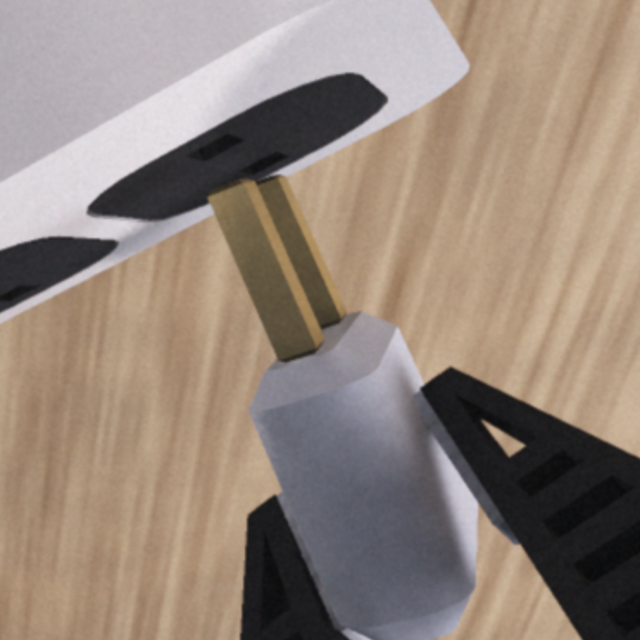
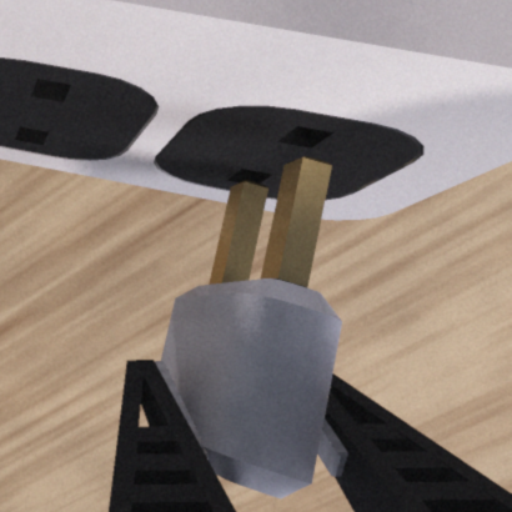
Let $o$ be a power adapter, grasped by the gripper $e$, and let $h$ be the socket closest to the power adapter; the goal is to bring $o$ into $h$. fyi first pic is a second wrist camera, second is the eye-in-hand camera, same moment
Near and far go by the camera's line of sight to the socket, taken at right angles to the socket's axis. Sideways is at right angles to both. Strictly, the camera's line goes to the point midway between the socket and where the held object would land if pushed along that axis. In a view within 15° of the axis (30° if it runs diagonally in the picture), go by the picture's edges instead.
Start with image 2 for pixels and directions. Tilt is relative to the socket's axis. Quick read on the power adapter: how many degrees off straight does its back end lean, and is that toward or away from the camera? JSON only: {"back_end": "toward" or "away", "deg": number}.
{"back_end": "away", "deg": 4}
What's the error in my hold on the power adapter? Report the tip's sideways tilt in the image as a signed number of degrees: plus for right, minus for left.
8°
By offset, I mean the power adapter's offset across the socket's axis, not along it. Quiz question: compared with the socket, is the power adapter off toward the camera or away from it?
Toward it
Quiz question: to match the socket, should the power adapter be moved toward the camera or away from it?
Away from it
